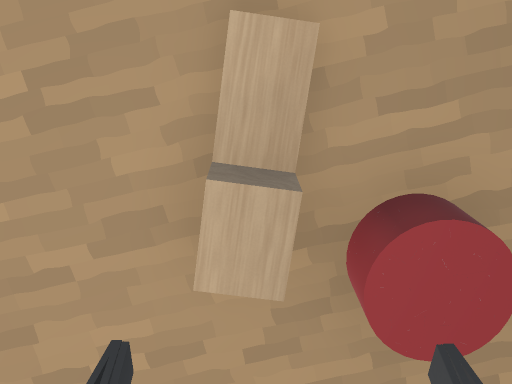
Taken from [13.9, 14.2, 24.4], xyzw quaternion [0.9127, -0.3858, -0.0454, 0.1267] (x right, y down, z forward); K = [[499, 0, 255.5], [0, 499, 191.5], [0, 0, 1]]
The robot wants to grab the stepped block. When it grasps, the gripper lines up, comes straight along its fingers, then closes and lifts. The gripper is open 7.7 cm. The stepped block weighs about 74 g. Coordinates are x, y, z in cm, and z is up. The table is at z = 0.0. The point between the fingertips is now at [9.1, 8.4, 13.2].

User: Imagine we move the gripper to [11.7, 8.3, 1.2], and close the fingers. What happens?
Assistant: A finger hits the stepped block on the way in.

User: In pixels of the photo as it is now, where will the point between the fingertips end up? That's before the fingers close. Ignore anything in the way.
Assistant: [306, 176]

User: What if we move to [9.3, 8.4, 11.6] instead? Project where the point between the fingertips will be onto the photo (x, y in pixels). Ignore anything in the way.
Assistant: [284, 320]

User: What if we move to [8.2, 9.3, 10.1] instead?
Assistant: [236, 299]
